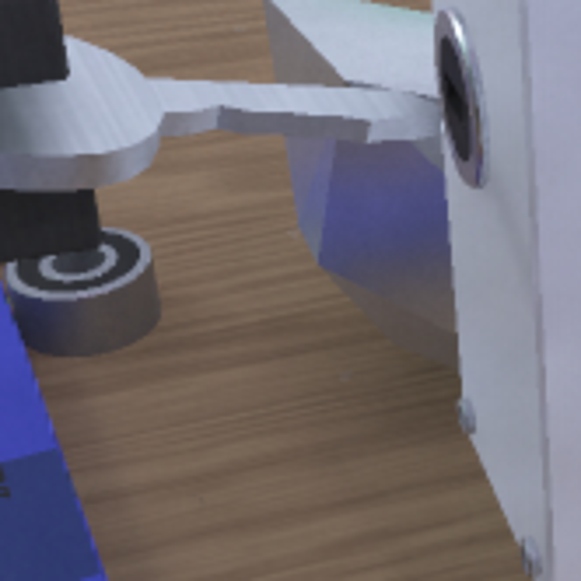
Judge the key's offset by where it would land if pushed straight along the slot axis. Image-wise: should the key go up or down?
Up

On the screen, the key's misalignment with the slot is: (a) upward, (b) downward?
(b) downward

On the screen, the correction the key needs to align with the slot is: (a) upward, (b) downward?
(a) upward

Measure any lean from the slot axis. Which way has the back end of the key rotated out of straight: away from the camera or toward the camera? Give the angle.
Toward the camera, 16°

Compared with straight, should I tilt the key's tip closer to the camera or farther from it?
Closer to the camera.

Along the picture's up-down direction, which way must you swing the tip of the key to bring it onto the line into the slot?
Upward

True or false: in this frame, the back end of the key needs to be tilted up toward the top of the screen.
False

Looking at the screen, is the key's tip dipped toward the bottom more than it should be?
Yes

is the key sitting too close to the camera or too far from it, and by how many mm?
too close to the camera, 3.1 mm
